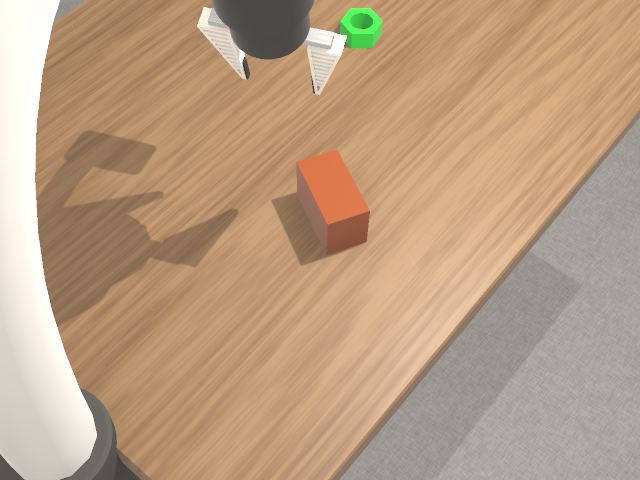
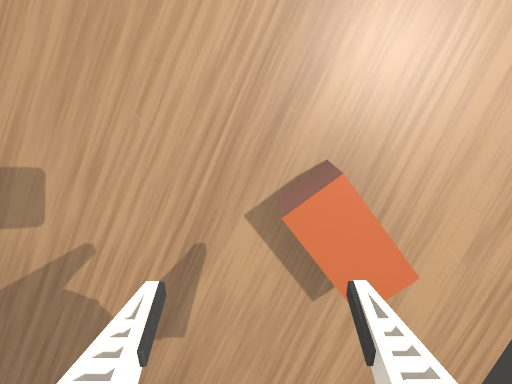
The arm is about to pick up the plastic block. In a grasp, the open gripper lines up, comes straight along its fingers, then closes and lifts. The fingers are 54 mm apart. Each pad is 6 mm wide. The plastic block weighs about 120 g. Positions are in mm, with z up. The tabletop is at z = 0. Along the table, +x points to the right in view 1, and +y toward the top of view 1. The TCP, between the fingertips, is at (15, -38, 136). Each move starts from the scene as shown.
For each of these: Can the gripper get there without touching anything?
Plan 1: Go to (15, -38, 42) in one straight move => No.
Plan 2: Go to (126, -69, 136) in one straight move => Yes.
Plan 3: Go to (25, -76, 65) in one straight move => Yes.
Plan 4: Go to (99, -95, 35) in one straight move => No.
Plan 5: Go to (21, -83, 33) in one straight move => No.
